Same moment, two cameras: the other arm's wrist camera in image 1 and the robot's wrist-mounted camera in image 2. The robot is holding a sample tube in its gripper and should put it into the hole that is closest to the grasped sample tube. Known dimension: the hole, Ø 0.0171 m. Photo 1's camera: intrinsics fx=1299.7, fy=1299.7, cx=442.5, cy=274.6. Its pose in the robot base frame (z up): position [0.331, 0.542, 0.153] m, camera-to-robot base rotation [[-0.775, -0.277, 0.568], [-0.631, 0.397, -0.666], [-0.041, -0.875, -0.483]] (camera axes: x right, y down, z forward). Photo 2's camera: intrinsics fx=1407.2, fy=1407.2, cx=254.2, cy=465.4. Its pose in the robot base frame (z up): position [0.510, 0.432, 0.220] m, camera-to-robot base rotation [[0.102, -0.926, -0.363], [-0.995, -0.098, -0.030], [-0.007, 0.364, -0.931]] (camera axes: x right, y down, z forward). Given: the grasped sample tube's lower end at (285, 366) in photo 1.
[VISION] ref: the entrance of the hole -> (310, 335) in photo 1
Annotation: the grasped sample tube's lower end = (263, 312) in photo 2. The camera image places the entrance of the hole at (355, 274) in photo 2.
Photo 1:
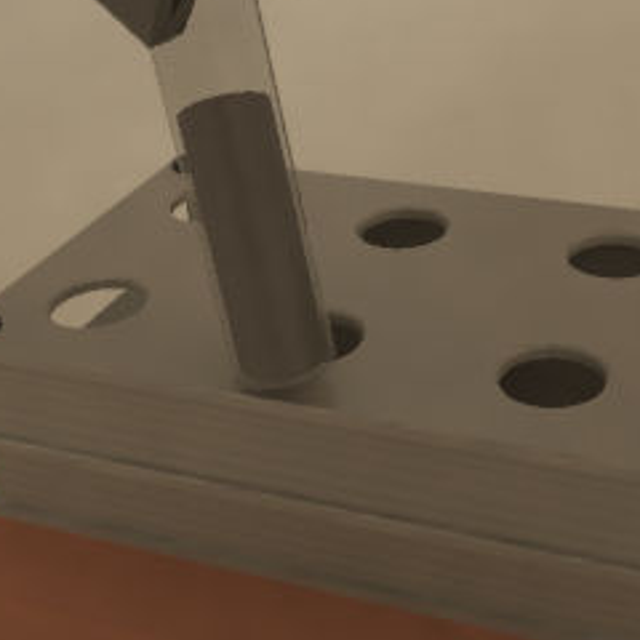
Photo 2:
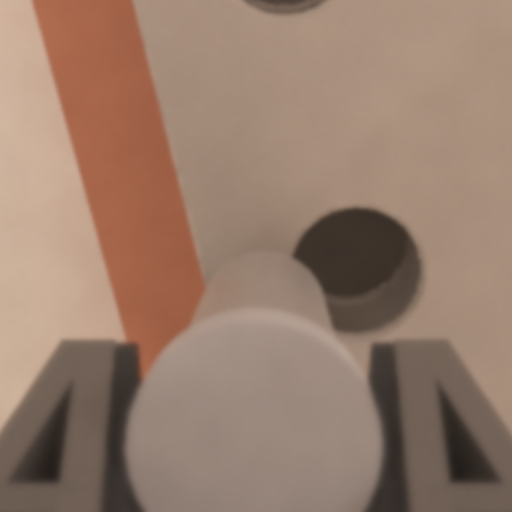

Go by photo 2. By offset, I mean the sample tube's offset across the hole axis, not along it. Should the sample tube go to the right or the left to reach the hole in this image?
The right
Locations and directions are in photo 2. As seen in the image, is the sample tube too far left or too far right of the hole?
Too far left
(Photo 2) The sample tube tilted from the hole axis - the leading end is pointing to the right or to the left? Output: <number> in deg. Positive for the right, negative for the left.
0
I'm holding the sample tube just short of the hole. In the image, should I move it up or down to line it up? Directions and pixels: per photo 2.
up
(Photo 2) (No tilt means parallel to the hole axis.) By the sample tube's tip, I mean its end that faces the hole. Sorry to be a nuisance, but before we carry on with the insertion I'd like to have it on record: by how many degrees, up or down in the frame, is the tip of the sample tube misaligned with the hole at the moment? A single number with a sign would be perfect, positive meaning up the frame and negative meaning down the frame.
-8°
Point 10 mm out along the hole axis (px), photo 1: (305, 282)
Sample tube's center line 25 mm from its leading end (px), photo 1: (250, 221)
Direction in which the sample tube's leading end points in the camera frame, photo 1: [0.16, 0.89, 0.42]
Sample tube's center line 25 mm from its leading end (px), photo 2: (261, 342)
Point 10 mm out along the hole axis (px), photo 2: (360, 293)
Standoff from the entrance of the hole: 0.002 m
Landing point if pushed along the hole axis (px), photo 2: (263, 308)
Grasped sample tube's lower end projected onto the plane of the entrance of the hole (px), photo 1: (286, 377)
